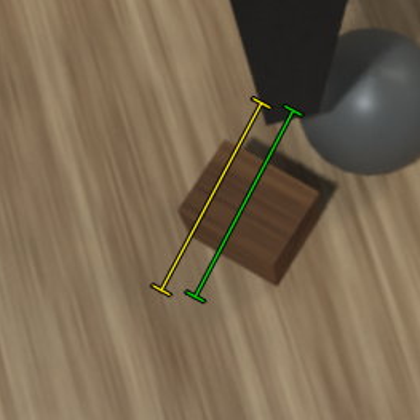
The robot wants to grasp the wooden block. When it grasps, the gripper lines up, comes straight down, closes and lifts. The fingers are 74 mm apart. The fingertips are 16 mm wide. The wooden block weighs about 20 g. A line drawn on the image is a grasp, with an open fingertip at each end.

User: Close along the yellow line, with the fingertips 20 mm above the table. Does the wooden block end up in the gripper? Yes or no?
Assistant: Yes
